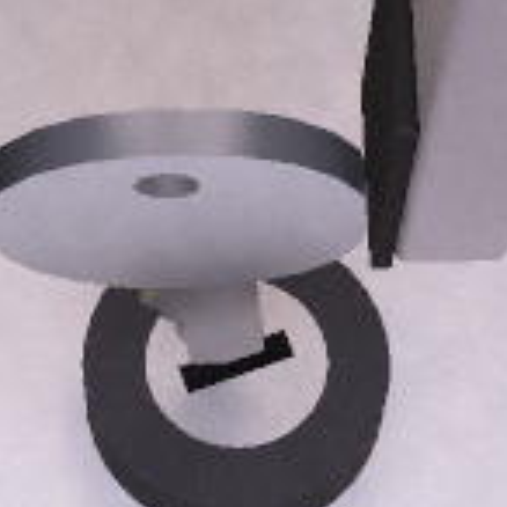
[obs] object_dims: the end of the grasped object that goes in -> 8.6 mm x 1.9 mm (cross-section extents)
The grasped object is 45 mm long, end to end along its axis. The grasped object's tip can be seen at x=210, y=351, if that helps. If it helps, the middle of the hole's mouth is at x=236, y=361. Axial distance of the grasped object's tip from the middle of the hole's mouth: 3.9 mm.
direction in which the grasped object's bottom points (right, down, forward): [0.07, 0.29, 0.95]

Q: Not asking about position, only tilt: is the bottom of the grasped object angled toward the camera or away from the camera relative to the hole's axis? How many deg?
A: away, 6°

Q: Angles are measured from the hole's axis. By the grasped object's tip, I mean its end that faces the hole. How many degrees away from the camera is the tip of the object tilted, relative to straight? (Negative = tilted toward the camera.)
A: 6°
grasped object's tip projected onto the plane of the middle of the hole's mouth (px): x=209, y=370

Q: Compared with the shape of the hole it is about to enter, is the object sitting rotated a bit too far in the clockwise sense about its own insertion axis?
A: Yes
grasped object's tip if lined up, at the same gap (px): x=237, y=343
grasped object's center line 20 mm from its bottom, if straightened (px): x=213, y=242
